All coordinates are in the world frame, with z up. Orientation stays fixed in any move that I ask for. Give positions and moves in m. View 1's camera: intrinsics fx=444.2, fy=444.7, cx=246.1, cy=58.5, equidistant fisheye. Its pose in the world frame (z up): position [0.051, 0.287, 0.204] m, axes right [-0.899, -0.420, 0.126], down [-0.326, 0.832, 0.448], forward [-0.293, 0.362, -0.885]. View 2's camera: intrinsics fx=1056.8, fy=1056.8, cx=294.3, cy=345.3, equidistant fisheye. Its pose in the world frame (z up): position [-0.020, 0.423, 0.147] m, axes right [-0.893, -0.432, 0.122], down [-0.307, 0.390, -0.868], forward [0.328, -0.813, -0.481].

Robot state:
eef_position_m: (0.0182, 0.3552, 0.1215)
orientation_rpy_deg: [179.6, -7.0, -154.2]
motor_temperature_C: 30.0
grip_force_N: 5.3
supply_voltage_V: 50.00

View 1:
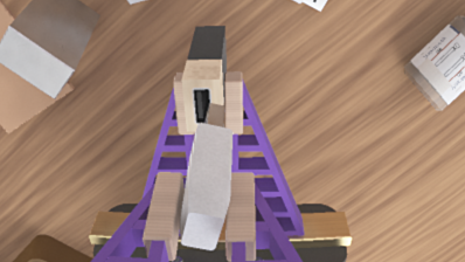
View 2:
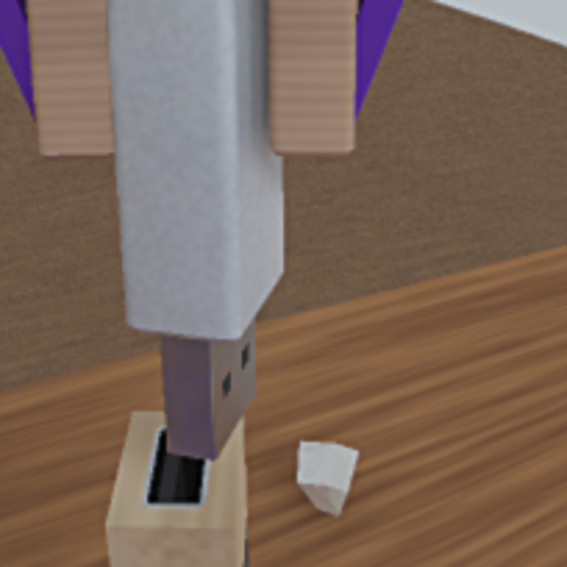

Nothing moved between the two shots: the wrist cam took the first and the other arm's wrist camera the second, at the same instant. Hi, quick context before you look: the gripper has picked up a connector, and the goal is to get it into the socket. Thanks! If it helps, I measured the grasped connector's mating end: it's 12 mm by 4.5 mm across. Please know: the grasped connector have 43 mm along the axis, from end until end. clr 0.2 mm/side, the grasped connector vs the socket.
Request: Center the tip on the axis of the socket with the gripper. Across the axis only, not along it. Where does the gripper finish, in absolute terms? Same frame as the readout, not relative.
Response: (0.0219, 0.3556, 0.1211)

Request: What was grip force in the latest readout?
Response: 5.3 N
